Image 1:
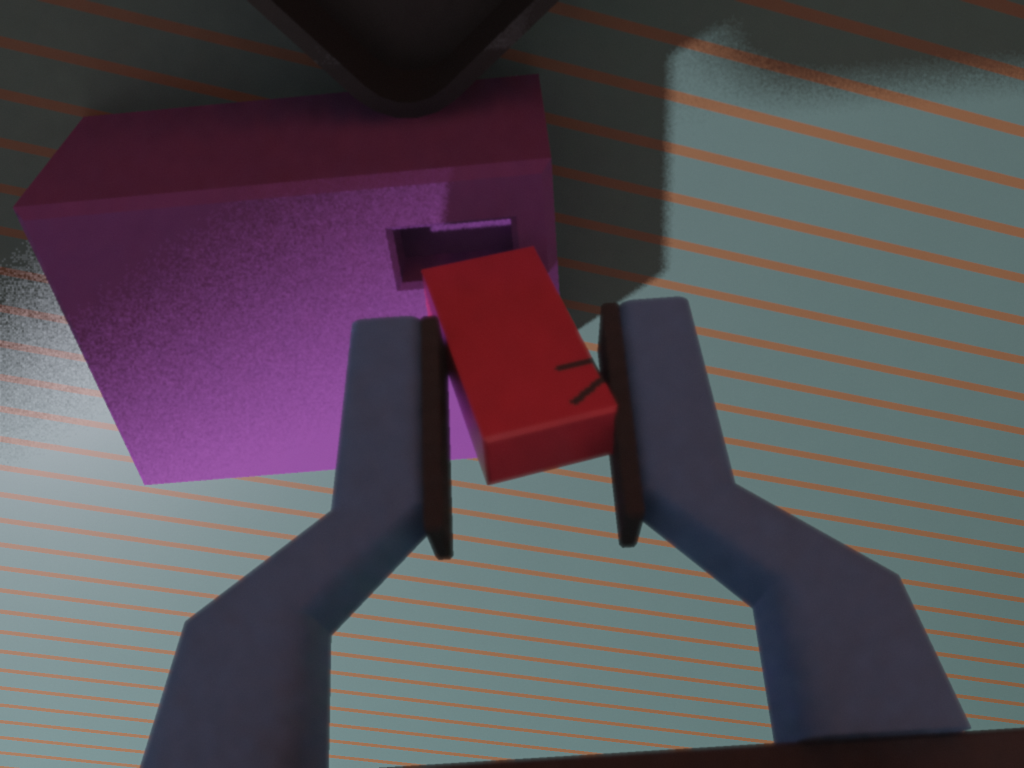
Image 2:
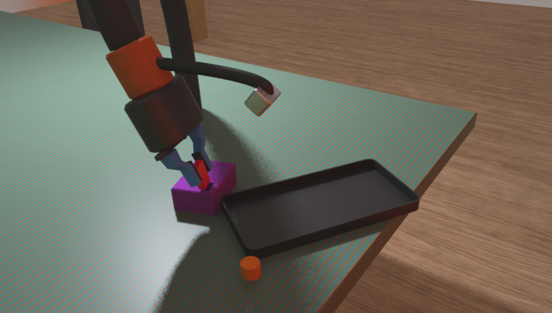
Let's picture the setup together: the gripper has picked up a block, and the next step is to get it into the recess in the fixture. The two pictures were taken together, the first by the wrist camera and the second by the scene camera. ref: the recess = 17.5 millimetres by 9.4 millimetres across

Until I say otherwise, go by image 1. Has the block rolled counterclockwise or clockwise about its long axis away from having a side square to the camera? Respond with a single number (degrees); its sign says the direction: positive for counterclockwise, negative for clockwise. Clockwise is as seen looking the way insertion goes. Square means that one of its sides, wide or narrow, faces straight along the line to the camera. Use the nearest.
-14
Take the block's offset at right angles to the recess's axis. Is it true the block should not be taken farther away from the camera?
Yes
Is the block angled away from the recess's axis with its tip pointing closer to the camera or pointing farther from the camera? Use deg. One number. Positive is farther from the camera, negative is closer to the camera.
-3
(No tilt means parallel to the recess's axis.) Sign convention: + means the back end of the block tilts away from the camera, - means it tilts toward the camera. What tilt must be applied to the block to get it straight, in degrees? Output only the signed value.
-3
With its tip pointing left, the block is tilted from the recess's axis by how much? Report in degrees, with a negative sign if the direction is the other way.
14
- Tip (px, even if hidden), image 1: [479, 279]
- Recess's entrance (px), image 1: [455, 254]
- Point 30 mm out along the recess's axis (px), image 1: [451, 381]
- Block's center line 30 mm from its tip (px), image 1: [539, 418]
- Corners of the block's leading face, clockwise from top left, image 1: [424, 269], [529, 247], [531, 288], [430, 310]
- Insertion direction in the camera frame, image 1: [-0.03, -0.63, 0.78]
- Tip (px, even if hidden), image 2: [204, 184]
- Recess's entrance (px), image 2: [207, 186]
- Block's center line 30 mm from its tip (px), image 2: [198, 167]
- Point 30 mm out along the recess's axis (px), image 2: [205, 165]
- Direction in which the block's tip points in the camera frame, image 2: [0.17, 0.73, 0.66]
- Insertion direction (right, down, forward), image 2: [0.03, 0.87, 0.50]
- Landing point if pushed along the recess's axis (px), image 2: [205, 187]
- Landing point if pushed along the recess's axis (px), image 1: [479, 263]
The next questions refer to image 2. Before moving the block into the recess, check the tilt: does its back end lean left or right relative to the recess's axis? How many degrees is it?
Left, 11°
